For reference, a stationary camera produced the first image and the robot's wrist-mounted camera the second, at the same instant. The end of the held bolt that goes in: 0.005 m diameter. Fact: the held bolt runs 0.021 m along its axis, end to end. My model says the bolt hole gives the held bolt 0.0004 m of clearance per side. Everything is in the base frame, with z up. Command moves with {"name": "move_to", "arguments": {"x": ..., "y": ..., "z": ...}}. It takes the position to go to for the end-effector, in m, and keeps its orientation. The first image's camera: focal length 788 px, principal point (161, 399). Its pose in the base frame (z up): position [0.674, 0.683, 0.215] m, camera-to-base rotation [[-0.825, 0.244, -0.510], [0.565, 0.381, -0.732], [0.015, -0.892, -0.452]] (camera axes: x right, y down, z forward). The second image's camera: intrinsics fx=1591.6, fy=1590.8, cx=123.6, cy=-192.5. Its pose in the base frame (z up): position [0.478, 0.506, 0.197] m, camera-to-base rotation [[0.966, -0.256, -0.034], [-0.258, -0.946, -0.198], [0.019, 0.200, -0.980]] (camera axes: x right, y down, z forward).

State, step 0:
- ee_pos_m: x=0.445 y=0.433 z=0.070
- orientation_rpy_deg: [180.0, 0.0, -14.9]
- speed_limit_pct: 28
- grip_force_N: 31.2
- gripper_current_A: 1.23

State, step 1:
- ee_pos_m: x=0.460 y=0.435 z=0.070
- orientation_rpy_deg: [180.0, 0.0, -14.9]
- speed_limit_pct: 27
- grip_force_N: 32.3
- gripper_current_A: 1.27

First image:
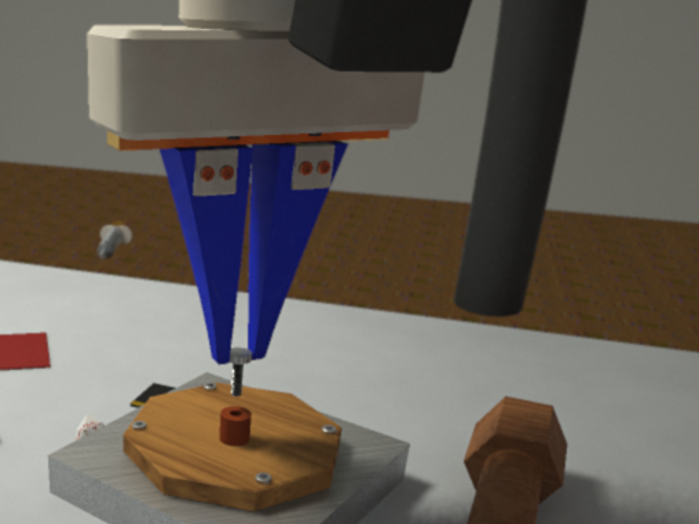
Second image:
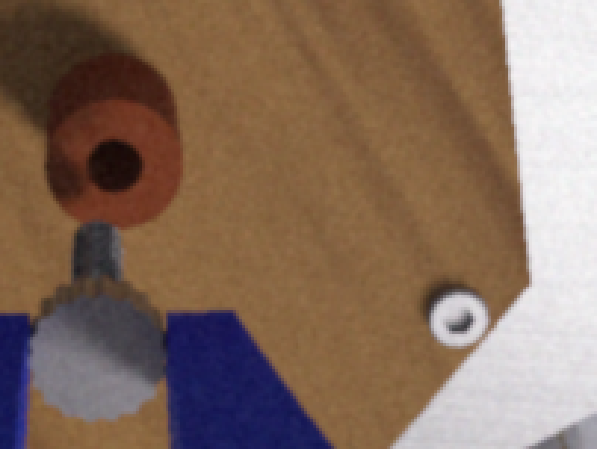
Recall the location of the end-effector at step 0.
x=0.445 y=0.433 z=0.070
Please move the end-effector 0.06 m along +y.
{"name": "move_to", "arguments": {"x": 0.460, "y": 0.495, "z": 0.070}}
